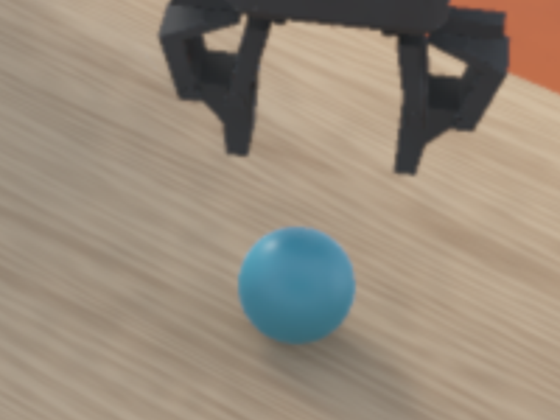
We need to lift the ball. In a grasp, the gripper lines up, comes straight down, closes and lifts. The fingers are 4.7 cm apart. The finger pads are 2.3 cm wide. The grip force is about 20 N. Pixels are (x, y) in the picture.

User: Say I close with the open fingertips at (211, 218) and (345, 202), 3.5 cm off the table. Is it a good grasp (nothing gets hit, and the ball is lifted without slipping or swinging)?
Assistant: No
